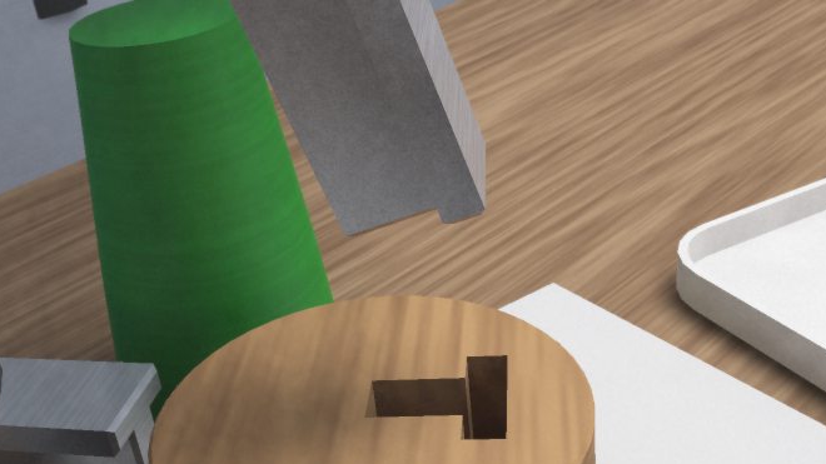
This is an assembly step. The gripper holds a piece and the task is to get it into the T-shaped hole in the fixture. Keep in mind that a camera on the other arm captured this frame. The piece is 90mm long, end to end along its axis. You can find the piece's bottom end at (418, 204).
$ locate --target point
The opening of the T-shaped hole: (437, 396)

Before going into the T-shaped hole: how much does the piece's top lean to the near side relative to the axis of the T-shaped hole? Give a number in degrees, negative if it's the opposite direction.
-1
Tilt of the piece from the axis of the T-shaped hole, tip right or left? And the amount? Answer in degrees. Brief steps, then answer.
Tip at (418, 204)
30 mm back along its center line: (348, 45)
If it were straight, that would be at (400, 32)
The difference has a component of 53.9 px left
At about 6.32 px/mm, that's 53.9 / 6.32 = 8.5 mm
Its top leans asin(8.5 / 30) = 16° that way, so its tip points right
=> Right, 16°
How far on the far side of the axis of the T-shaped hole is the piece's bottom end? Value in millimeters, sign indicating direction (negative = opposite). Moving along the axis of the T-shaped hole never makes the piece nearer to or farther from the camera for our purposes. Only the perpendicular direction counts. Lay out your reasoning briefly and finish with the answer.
Tip at (418, 204), T-shaped hole at (437, 396)
Gap along the axis ≈ 38.1 mm
Pushed straight in, it lands at (436, 383)
Its miss has a component of 13.3 px to the far side
Scale that way ≈ 3.07 px/mm
Offset = 13.3 / 3.07 = 4.3 mm
=> 4.3
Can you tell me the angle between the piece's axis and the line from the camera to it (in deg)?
66°
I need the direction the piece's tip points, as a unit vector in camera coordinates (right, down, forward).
[0.38, 0.78, 0.50]
